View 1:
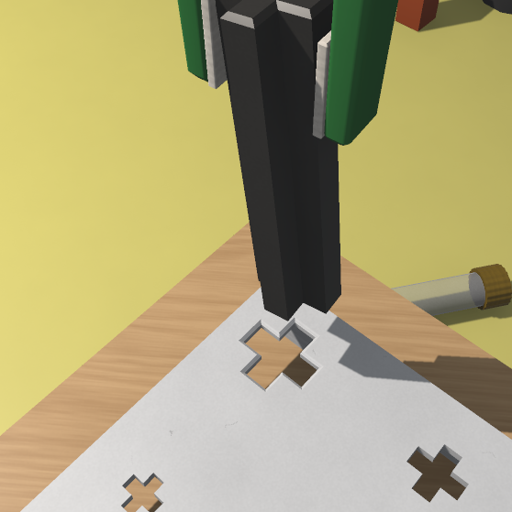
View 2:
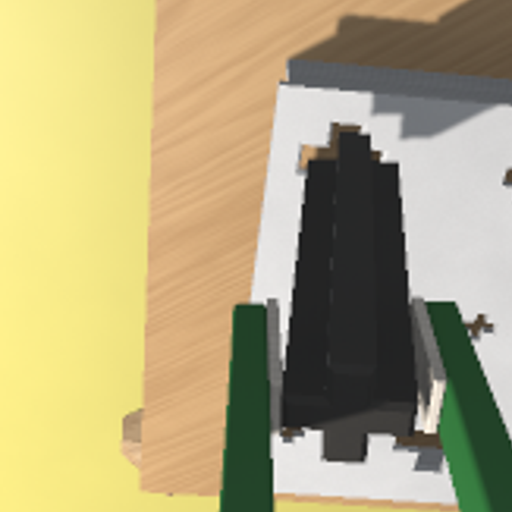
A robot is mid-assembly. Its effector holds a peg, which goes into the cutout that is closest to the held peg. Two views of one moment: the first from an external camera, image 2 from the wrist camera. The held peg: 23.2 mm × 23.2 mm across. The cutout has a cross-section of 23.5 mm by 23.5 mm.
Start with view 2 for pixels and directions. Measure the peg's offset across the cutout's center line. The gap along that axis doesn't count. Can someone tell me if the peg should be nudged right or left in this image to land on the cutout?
It should be nudged left.

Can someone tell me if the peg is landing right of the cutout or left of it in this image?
It's landing right of it.

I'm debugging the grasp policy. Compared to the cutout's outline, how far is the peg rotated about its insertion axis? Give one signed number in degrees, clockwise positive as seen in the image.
-6°

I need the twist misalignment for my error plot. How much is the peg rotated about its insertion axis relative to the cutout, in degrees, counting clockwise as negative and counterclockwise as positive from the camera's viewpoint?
6°

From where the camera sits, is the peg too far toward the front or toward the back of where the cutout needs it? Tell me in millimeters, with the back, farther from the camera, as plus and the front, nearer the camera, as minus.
-9 mm

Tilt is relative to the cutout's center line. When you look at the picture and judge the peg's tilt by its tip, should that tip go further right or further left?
The tip should go further left.

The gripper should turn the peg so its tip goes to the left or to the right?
So the tip goes to the left.

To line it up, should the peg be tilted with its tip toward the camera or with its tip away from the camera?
Tilt it 3° with its tip toward the camera.

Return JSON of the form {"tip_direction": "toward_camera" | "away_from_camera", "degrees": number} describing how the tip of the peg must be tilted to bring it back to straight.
{"tip_direction": "toward_camera", "degrees": 3}

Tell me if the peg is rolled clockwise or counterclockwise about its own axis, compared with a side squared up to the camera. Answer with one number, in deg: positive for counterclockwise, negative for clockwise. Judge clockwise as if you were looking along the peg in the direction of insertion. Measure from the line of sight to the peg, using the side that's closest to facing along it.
-3
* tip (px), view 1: (299, 290)
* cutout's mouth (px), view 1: (280, 353)
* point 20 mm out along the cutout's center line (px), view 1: (281, 318)
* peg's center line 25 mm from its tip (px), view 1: (294, 230)
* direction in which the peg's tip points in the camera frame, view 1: [0.07, 0.68, 0.73]
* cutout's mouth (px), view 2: (341, 162)
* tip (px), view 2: (351, 171)
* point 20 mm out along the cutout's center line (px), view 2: (348, 197)
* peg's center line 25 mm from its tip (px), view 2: (350, 220)
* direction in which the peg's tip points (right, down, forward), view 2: [0.12, -0.59, 0.80]
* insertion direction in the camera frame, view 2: [0.01, -0.61, 0.79]
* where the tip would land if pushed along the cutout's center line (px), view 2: (343, 133)
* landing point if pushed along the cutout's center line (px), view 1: (297, 331)

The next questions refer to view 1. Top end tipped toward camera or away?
away

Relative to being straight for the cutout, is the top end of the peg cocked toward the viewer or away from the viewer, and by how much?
Away from the viewer, 5°
